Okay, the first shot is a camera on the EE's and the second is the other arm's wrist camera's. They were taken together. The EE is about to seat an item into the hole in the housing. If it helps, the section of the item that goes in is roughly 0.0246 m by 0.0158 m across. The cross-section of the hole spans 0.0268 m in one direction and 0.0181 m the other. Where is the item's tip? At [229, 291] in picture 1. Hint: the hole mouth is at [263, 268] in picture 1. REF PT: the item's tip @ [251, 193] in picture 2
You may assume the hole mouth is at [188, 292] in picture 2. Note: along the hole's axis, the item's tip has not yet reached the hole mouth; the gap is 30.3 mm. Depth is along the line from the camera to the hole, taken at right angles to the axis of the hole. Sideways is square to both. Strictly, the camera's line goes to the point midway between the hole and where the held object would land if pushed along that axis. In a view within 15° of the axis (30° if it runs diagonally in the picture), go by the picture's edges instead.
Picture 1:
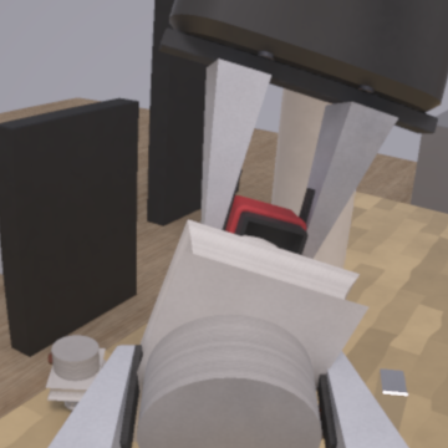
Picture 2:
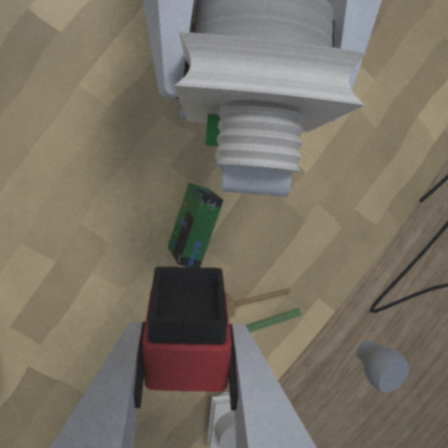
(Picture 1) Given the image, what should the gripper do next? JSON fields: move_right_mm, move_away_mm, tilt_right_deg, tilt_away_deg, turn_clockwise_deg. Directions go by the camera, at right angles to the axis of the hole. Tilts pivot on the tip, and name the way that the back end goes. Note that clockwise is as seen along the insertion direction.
{"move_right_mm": 11.3, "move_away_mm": 10.7, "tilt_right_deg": 14, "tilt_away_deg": -12, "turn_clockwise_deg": -3}
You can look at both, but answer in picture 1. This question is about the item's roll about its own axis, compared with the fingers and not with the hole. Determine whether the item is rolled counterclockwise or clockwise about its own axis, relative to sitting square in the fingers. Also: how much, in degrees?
Clockwise, 20°
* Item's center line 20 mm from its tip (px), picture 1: [229, 343]
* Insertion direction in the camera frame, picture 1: [-0.18, -0.29, 0.94]
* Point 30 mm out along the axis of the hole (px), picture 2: [190, 191]
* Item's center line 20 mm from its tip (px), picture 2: [257, 115]
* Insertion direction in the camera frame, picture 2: [-0.04, 0.90, 0.43]
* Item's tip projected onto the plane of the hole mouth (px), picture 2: [242, 293]
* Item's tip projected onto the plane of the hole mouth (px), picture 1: [215, 255]
